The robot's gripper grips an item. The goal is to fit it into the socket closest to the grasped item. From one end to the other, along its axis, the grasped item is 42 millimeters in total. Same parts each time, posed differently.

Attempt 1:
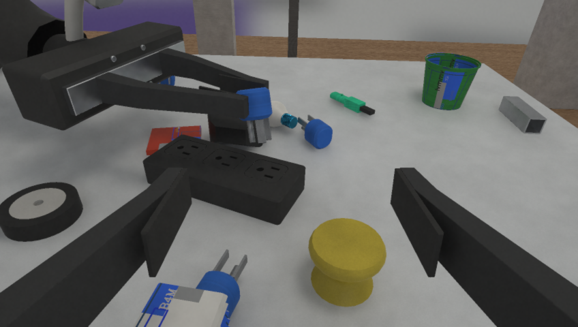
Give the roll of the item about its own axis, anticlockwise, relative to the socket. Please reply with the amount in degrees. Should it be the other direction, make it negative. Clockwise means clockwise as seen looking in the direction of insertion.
8

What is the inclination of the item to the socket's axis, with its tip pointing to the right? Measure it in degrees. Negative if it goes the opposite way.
7

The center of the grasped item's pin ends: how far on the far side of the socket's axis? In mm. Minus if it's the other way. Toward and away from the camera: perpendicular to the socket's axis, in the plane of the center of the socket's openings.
3.3
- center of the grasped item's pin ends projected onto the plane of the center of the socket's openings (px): [259, 168]

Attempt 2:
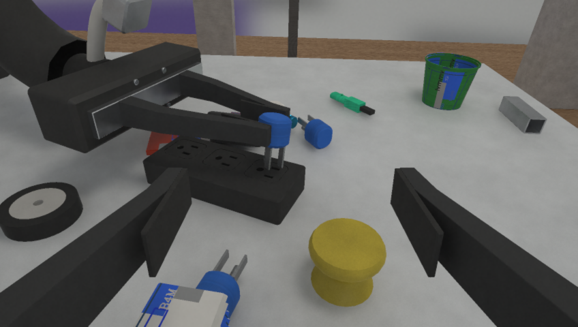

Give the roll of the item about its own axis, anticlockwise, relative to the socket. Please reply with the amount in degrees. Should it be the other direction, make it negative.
-31

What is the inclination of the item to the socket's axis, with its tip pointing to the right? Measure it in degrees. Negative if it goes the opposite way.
-6

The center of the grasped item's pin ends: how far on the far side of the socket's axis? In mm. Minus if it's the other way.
-1.2
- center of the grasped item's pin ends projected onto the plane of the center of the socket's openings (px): [270, 171]

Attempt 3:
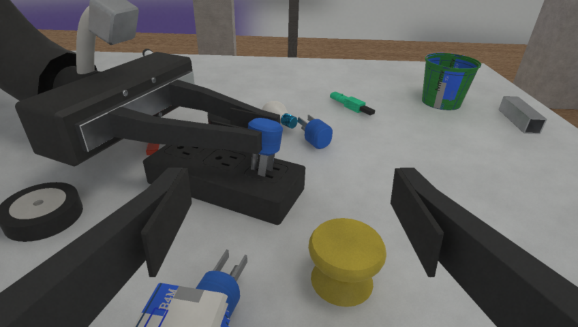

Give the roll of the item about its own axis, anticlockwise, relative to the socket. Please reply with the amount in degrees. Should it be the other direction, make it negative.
0

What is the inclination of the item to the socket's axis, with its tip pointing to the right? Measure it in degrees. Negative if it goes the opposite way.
-8

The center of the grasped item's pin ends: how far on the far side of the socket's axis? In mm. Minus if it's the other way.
-4.9
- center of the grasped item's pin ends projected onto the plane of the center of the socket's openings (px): [259, 174]

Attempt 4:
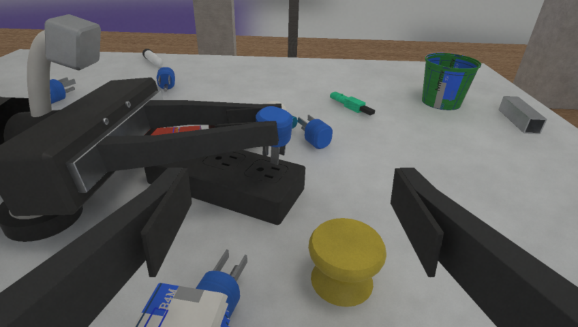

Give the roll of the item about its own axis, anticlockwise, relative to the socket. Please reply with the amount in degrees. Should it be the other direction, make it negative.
1

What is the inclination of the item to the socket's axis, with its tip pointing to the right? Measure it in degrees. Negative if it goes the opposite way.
-3

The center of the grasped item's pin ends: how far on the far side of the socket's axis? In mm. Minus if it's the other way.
-2.3
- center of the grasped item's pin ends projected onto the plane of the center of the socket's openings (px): [271, 172]

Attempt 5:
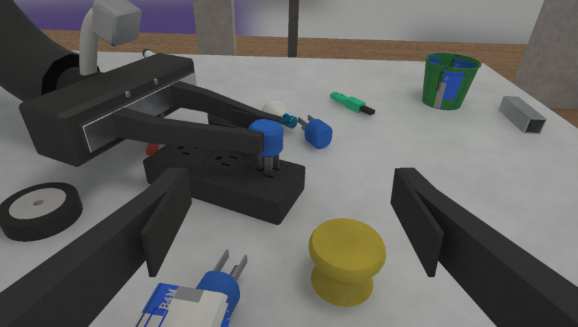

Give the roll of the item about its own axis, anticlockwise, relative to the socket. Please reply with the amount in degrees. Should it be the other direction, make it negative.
0

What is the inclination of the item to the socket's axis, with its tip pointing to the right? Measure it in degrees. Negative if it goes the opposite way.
0

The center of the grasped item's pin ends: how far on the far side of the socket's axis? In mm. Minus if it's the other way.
0.0
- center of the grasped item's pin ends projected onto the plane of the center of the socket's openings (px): [266, 170]
